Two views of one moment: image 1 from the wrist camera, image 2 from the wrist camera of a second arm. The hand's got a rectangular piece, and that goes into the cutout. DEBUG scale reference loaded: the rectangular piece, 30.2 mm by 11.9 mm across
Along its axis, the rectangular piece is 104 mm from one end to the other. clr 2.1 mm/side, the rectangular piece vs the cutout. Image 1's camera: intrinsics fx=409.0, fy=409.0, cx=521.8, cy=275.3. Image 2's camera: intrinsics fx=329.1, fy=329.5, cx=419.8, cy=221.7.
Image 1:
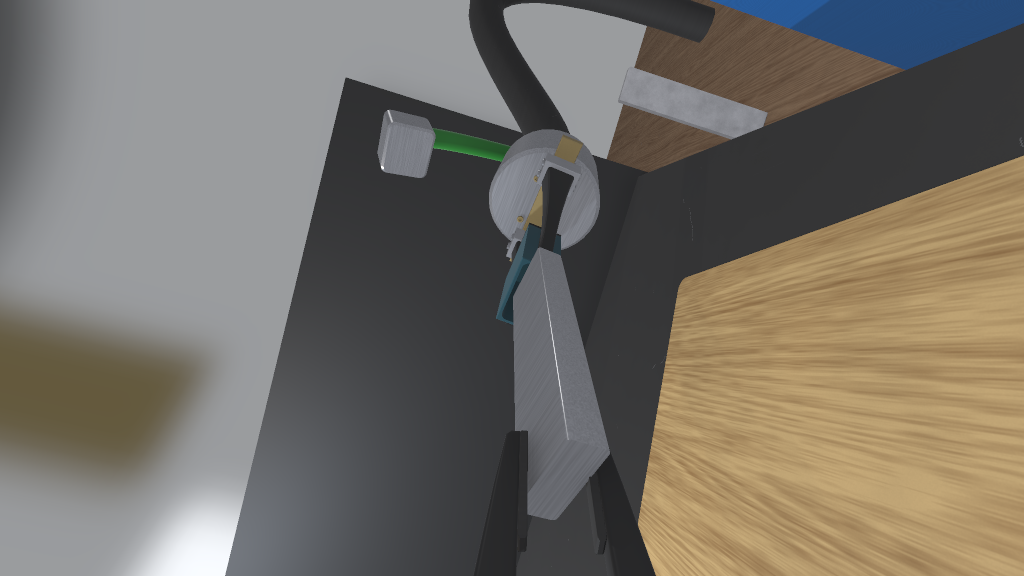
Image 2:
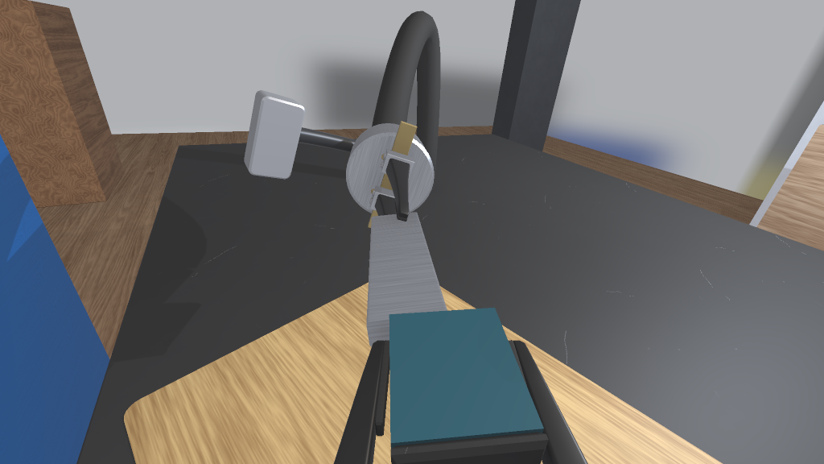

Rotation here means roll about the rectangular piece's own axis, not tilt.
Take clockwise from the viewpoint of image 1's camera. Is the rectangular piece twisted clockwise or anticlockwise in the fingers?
clockwise
